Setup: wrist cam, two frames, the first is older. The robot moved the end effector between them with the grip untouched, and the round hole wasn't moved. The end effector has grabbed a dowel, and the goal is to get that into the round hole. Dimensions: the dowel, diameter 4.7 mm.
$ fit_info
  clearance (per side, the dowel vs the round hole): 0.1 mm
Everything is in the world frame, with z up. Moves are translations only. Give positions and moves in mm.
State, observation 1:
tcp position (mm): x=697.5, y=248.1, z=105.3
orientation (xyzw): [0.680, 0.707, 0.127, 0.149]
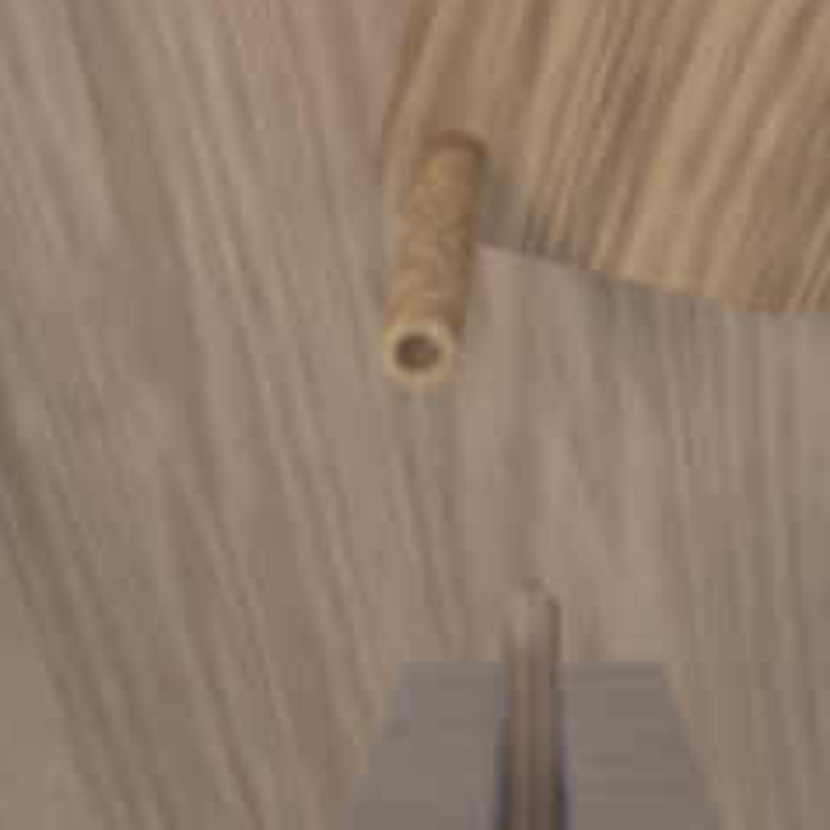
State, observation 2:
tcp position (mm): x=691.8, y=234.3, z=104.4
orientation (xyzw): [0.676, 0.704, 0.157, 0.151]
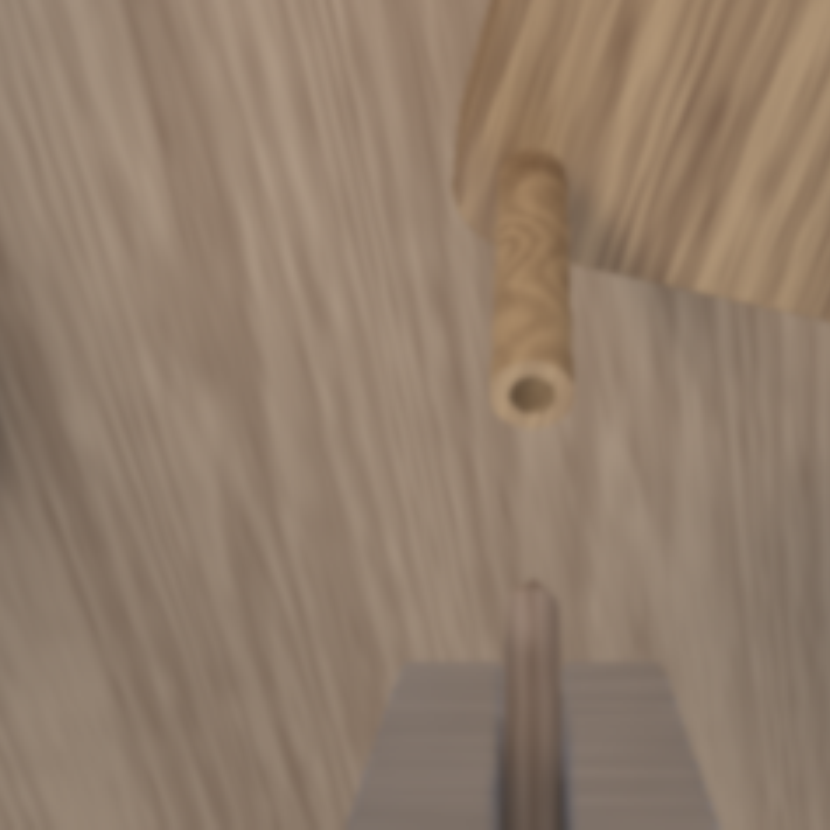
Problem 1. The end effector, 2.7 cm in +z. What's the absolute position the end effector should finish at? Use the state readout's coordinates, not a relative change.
x=691.8, y=234.3, z=131.4

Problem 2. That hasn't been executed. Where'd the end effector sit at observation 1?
x=697.5, y=248.1, z=105.3
